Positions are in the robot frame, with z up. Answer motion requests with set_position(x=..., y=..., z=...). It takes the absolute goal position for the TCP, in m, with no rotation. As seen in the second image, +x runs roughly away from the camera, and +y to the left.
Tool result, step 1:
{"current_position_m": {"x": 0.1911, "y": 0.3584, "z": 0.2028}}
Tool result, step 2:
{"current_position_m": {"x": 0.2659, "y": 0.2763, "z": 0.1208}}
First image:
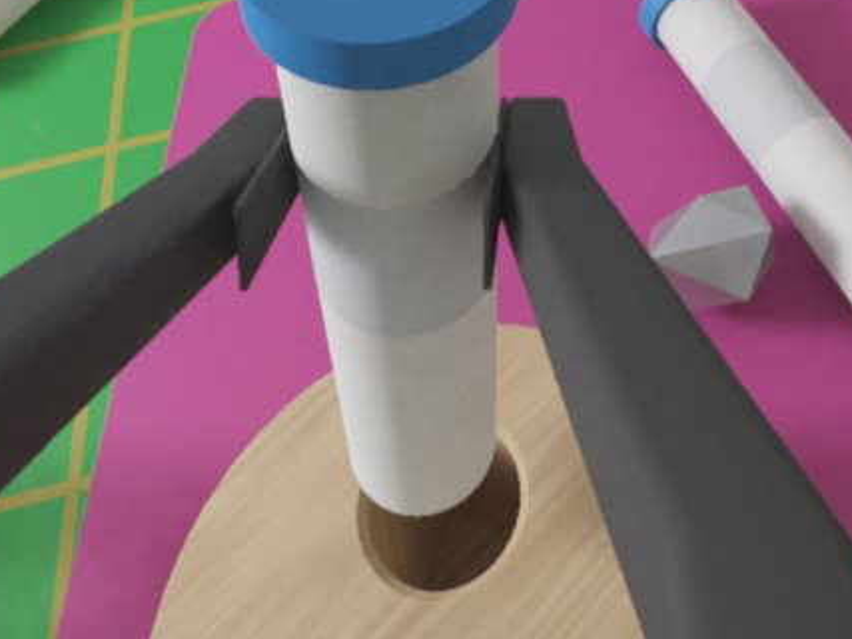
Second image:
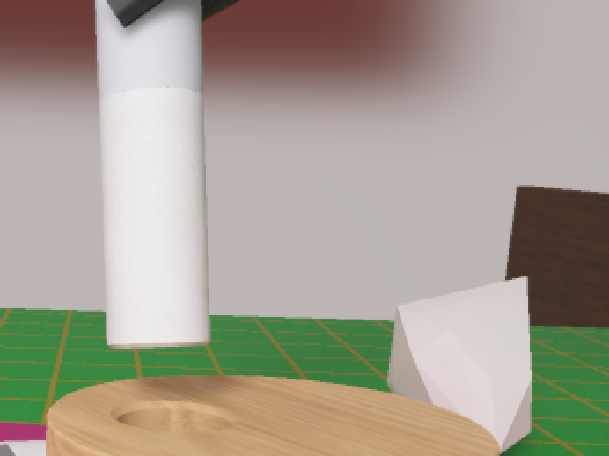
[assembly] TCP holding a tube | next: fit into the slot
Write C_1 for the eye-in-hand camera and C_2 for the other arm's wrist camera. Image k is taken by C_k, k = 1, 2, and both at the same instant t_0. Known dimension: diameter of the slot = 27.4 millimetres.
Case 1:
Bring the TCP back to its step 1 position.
set_position(x=0.1911, y=0.3584, z=0.2028)
